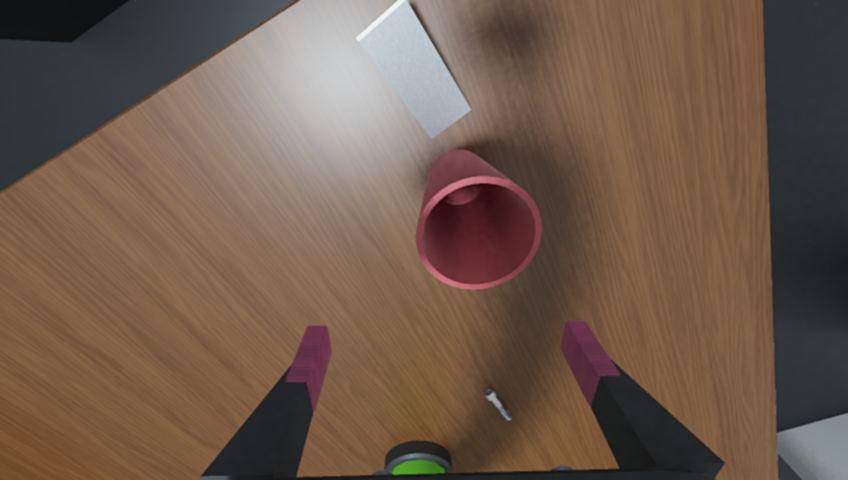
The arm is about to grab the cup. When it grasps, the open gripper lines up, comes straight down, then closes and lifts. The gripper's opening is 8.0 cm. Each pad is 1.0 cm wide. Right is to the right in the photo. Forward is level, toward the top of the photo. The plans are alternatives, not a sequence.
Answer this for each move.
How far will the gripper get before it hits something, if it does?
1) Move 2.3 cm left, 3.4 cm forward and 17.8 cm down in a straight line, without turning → About 10.0 cm
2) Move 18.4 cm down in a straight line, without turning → About 12.3 cm
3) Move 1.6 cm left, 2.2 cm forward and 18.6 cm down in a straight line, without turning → About 12.4 cm
